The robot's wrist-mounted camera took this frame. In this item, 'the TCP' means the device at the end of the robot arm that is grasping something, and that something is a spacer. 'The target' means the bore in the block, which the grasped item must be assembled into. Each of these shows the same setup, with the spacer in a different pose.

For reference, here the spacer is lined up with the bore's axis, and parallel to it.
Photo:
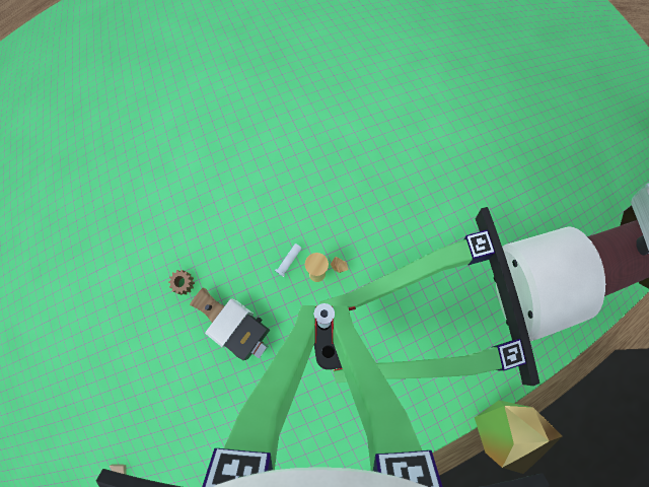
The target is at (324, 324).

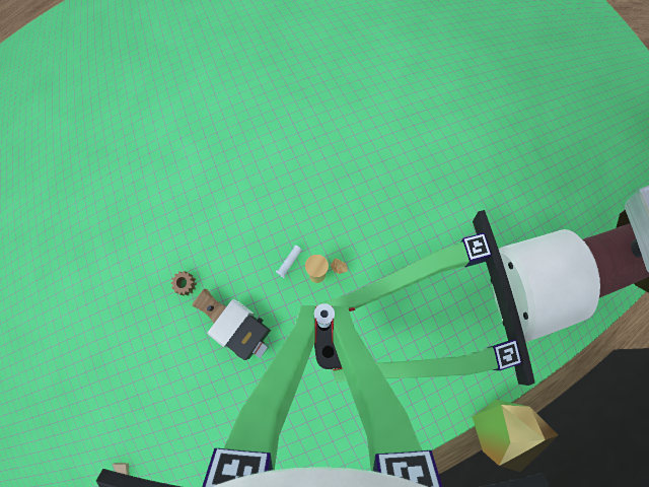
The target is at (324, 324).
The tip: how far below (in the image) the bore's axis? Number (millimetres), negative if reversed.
0
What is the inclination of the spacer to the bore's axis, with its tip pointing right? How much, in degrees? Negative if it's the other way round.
0
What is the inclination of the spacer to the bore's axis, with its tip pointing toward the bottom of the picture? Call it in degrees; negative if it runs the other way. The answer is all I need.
0
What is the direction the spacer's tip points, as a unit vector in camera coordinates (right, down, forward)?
[-0.01, 0.34, 0.94]
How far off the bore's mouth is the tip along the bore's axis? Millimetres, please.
Can't tell exactly from nearly end-on: roughly 4 to 29 mm. A look from the side would help.

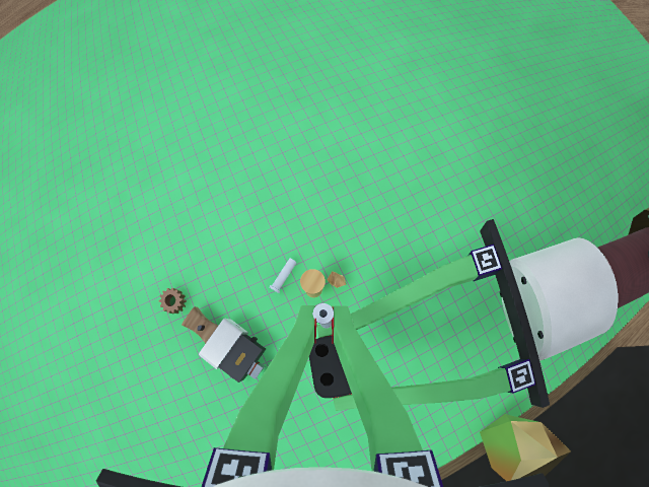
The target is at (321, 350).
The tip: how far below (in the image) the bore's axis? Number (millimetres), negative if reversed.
-17
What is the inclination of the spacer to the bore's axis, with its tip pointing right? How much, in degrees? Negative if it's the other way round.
3
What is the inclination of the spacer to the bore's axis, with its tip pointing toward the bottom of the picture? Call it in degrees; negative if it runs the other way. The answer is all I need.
0
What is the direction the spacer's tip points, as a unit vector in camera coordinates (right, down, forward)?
[0.05, 0.35, 0.94]
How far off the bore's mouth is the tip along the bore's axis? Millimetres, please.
Can't tell exactly from nearly end-on: roughly 0 to 11 mm. A look from the side would help.

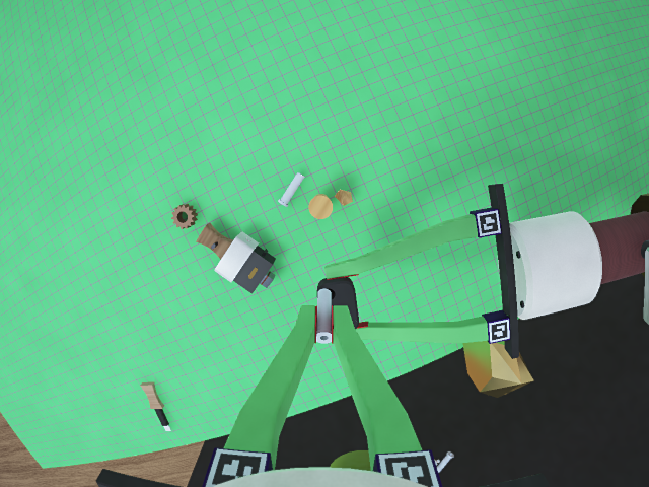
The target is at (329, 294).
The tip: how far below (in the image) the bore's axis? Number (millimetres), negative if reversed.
-8
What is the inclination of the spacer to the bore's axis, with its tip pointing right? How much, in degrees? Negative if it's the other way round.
0
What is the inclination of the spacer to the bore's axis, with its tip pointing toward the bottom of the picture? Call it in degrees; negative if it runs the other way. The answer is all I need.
-33
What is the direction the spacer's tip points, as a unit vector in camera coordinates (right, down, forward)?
[0.00, -0.63, 0.78]
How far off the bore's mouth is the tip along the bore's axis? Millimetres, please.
Can't tell exactly from nearly end-on: roughly 14 to 40 mm. A look from the side would help.

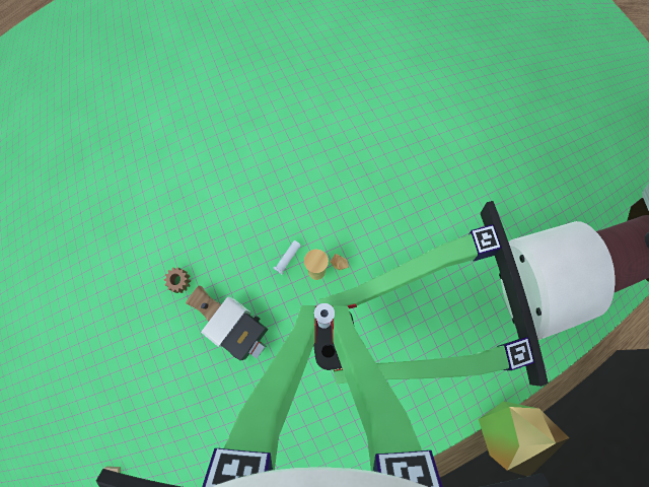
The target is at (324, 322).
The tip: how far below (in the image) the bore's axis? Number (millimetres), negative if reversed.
0
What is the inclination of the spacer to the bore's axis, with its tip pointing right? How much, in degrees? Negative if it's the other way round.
0
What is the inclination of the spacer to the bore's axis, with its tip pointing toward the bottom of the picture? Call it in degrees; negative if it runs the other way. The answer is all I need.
0
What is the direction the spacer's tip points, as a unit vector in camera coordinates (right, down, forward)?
[-0.01, 0.35, 0.94]
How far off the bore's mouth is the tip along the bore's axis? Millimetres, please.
Can't tell exactly from nearly end-on: roughly 0 to 12 mm. A look from the side would help.
